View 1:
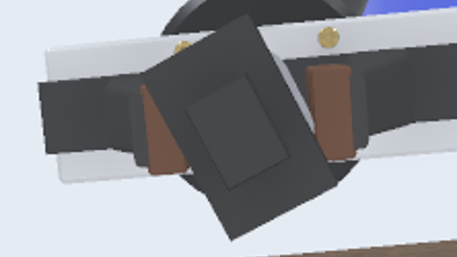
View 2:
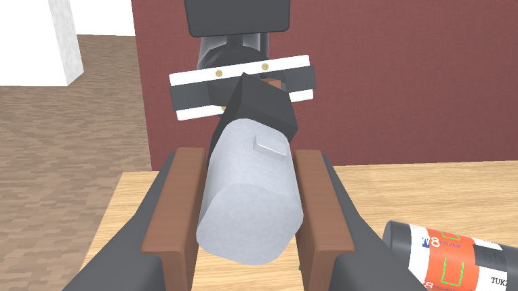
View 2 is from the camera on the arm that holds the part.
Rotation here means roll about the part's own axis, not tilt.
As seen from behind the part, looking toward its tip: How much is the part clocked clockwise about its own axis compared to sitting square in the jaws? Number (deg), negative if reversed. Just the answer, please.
+24
